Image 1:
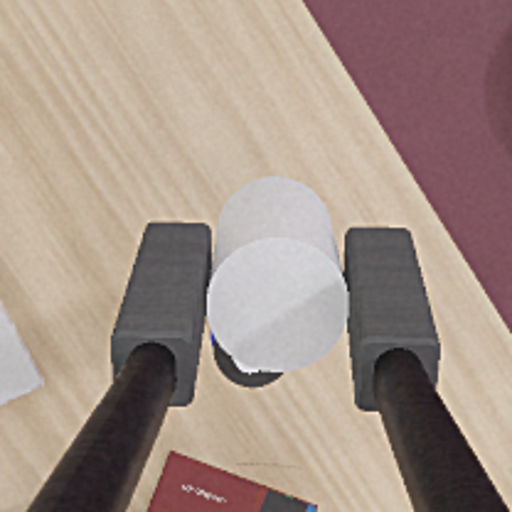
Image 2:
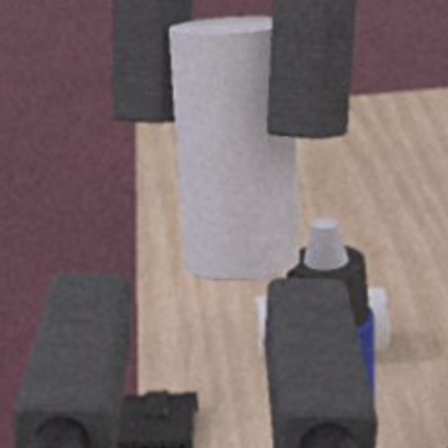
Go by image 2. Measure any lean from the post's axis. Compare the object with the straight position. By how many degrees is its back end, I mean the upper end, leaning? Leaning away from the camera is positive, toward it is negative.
+8°

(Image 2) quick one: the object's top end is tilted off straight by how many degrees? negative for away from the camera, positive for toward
-8°

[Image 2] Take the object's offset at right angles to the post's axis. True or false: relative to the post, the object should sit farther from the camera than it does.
True

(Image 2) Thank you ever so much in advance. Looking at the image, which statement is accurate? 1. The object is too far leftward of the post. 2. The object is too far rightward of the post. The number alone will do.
1

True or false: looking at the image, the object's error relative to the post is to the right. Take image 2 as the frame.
False

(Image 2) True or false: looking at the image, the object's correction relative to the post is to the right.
True
